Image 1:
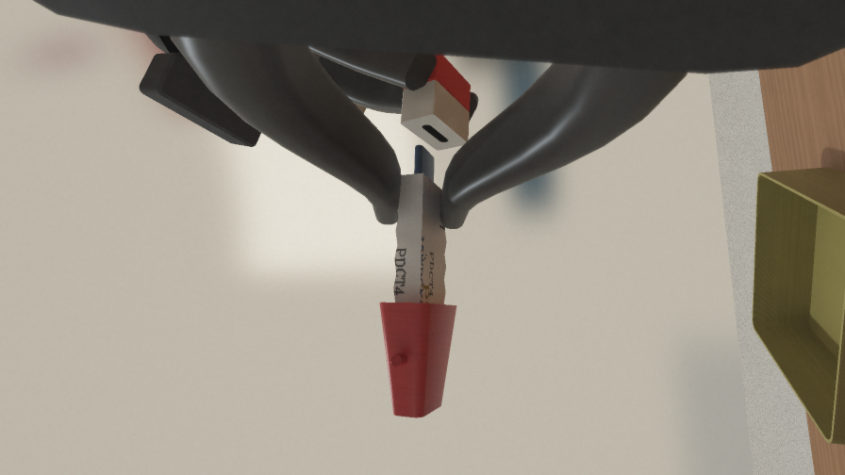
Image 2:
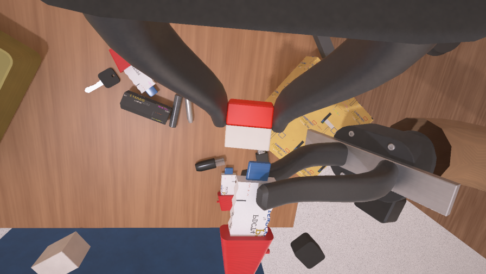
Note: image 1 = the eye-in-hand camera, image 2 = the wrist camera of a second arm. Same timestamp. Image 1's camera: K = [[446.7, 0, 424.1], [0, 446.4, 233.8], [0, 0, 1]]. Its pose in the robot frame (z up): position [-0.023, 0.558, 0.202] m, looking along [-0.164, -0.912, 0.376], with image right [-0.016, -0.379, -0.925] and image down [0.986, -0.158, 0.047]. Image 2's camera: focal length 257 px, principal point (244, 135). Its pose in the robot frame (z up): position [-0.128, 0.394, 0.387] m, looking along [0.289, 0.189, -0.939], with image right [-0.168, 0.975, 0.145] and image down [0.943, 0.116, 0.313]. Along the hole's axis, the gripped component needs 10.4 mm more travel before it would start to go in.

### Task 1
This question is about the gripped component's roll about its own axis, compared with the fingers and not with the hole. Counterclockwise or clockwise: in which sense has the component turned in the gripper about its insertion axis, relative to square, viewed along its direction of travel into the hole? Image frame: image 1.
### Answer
Counterclockwise
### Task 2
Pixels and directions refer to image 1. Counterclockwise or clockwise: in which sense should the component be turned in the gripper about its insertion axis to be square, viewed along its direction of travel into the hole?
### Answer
Clockwise
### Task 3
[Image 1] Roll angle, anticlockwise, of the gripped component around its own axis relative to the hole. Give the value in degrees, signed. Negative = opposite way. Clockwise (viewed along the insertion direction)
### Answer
-13
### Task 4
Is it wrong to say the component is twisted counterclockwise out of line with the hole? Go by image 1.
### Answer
Yes
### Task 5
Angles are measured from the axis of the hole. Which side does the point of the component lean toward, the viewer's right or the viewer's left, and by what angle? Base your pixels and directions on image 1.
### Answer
The viewer's left, 2°
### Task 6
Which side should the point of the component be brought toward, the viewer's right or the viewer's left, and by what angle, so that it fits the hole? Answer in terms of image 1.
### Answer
The viewer's right, 2°
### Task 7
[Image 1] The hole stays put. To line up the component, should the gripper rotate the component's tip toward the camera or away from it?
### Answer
Rotate the tip 4° away from the camera.
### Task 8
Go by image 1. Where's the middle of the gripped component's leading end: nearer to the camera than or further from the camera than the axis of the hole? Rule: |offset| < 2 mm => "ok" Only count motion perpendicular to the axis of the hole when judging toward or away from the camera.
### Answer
nearer
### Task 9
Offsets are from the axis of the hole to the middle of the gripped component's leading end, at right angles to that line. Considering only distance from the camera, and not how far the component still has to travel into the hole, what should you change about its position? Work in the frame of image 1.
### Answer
Move it farther from the camera
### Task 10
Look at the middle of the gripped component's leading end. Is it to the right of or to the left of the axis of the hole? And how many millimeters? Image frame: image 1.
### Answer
left, 3.1 mm
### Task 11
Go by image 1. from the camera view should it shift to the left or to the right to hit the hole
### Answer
to the right
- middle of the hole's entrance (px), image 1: (435, 133)
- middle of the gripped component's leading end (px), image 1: (425, 152)
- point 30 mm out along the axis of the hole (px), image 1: (430, 218)
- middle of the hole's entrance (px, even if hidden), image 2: (247, 144)
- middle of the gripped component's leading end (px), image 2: (260, 162)
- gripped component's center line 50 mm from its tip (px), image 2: (246, 235)
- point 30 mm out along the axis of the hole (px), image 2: (242, 192)
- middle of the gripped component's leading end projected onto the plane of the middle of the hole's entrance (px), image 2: (261, 145)
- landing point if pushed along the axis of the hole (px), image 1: (426, 122)
